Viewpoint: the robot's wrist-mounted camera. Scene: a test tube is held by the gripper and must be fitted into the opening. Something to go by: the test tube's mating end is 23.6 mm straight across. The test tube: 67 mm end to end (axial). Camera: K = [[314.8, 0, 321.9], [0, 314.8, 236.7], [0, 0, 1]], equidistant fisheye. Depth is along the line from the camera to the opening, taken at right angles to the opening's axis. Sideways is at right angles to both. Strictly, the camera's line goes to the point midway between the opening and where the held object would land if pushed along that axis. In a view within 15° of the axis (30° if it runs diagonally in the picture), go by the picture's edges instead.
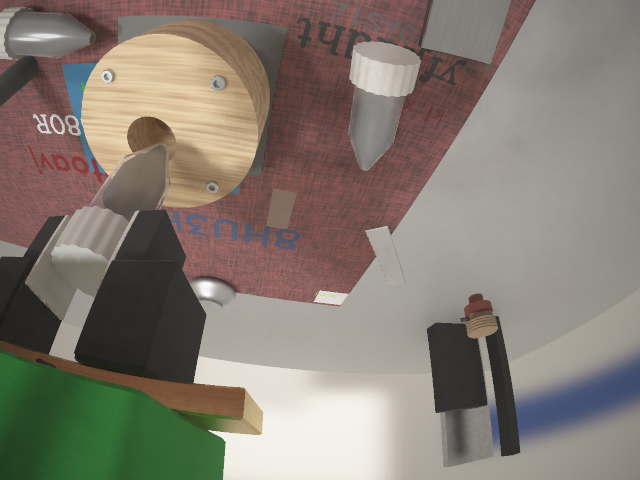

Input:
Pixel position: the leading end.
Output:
(161, 148)

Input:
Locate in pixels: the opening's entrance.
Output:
(151, 141)

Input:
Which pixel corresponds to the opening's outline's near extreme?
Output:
(165, 123)

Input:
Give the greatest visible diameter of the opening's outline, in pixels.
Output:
53 px

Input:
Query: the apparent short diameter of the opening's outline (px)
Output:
44 px

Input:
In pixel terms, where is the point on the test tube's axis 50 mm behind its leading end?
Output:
(112, 234)

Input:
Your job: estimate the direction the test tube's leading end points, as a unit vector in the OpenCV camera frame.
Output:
[-0.02, -0.74, 0.67]

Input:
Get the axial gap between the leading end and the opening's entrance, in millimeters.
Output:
1.4 mm

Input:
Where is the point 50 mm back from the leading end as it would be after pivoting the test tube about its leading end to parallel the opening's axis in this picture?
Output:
(109, 230)

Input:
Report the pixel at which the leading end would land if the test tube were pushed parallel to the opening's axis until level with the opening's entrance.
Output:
(163, 147)

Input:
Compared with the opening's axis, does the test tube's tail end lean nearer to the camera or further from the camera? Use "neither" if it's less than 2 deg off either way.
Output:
neither

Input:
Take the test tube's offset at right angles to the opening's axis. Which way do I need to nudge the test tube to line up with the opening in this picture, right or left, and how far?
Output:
Left, 5.8 mm
